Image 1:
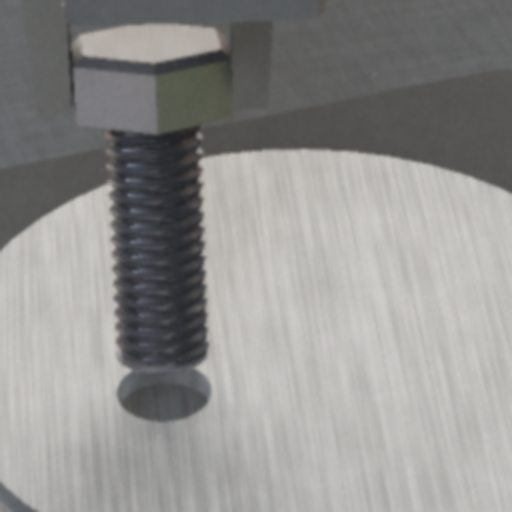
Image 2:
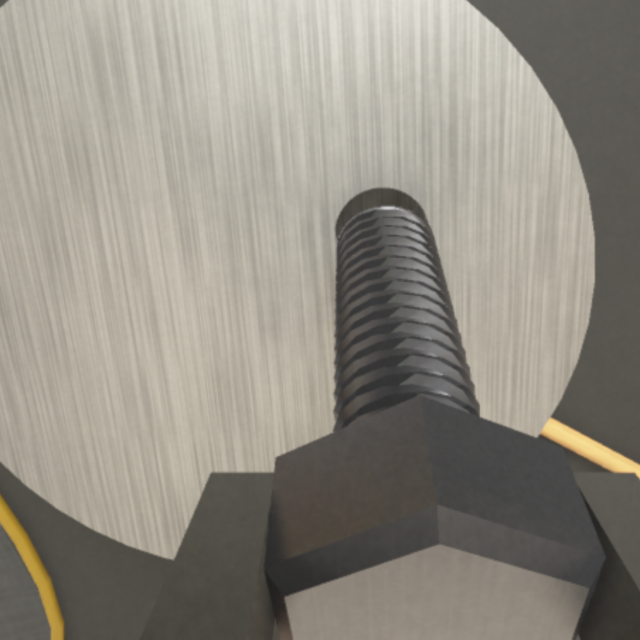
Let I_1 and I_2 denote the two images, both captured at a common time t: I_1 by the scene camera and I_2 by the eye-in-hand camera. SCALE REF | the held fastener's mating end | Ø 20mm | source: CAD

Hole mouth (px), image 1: [164, 391]
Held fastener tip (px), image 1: [162, 357]
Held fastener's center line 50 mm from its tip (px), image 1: [153, 127]
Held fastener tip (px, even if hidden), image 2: [385, 246]
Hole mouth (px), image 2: [381, 234]
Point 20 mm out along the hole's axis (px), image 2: [389, 264]
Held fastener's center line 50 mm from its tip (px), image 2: [412, 470]
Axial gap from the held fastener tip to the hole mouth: 9.0 mm
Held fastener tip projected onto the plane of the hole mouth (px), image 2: [381, 234]
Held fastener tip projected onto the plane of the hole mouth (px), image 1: [164, 391]

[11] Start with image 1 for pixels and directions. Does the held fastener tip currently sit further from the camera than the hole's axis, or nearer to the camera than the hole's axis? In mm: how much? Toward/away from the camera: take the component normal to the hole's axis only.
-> 0.0 mm

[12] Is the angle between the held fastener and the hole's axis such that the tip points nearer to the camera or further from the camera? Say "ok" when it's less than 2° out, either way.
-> Nearer

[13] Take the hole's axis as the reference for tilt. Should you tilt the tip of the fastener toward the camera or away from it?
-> away

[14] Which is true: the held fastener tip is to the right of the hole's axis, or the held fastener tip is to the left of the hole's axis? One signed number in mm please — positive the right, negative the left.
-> 0.0

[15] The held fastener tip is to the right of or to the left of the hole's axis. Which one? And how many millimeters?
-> 0.0 mm

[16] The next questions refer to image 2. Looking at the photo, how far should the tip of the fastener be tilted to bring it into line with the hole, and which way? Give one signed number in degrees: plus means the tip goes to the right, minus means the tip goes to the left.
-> -3.9°

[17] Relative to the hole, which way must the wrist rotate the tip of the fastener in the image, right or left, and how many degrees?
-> Left, 3.9 degrees
